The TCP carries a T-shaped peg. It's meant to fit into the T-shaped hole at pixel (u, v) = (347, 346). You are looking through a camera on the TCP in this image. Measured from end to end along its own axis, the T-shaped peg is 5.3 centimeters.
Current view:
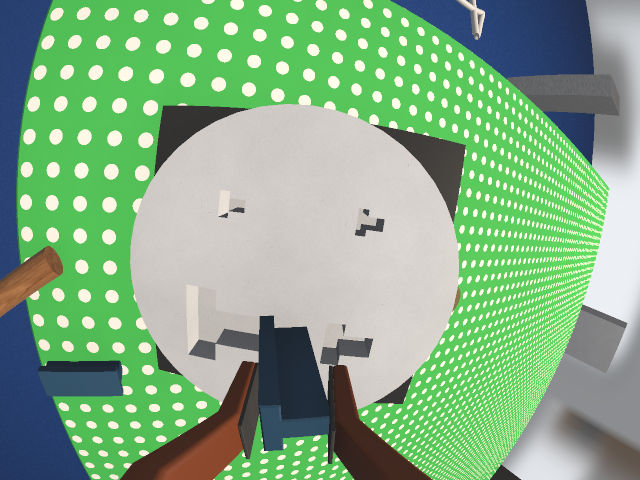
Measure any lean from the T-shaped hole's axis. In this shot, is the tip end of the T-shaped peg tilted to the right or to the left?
It's tilted to the left.
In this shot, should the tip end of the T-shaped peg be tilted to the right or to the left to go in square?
It should be tilted to the right.
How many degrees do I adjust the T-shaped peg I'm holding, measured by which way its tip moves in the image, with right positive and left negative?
9°
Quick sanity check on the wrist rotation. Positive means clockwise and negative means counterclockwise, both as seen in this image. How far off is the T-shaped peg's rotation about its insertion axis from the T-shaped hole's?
-7°
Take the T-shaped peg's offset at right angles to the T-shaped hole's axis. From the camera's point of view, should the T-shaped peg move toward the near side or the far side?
Toward the far side.
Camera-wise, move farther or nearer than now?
Farther
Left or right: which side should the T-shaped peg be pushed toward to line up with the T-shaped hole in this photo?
right
